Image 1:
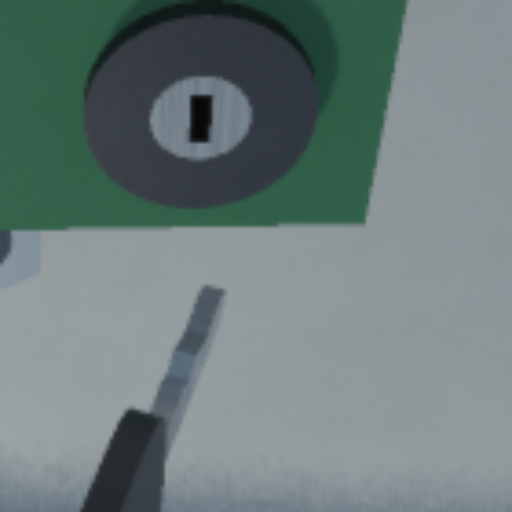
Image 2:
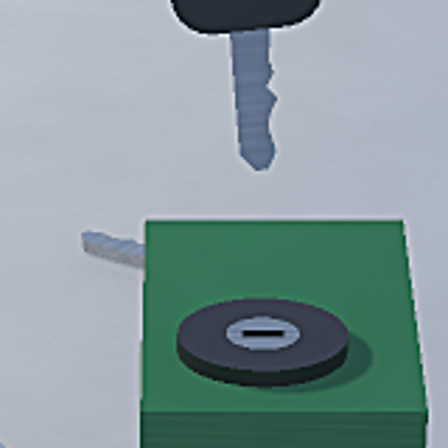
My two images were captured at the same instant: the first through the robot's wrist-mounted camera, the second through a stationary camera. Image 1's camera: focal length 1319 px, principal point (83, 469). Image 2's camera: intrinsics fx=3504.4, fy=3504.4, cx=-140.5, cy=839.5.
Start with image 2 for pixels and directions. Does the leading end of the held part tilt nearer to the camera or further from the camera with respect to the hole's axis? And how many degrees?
nearer, 20 deg
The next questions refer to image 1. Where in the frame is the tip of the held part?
(215, 293)
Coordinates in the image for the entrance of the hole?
(200, 118)
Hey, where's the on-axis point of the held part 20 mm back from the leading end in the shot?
(162, 424)
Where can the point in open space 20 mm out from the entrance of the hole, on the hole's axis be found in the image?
(209, 218)
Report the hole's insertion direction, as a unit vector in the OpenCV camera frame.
[0.00, -0.79, 0.61]
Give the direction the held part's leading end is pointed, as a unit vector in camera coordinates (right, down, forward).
[0.35, -0.80, 0.48]
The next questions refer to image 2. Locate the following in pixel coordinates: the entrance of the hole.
(262, 333)
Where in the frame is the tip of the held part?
(262, 169)
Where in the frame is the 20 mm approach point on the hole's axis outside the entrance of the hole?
(266, 233)
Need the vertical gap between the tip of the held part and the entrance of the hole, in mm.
32.2 mm
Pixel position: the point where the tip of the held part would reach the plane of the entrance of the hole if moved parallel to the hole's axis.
(257, 333)
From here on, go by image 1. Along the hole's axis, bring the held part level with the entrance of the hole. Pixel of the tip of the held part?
(200, 125)
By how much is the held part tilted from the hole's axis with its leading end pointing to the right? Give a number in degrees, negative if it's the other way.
21
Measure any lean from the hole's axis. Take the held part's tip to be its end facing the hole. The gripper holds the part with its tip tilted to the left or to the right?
The tip is tilted to the right.
